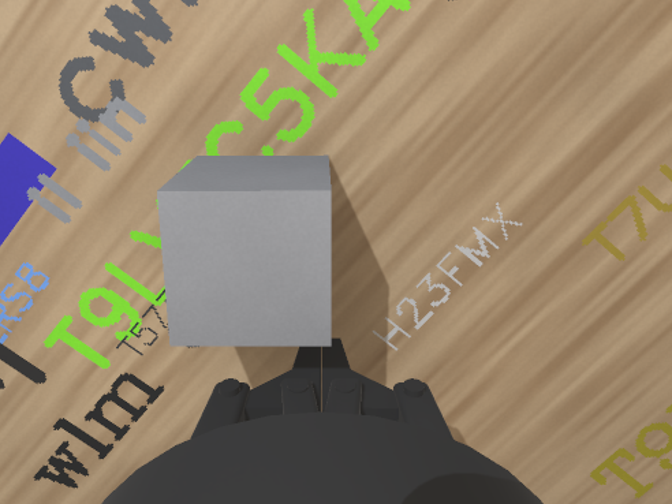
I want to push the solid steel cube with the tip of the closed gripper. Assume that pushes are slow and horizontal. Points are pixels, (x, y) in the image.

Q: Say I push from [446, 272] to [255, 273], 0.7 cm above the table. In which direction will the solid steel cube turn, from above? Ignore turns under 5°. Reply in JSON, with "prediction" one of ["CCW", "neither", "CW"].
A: {"prediction": "CW"}
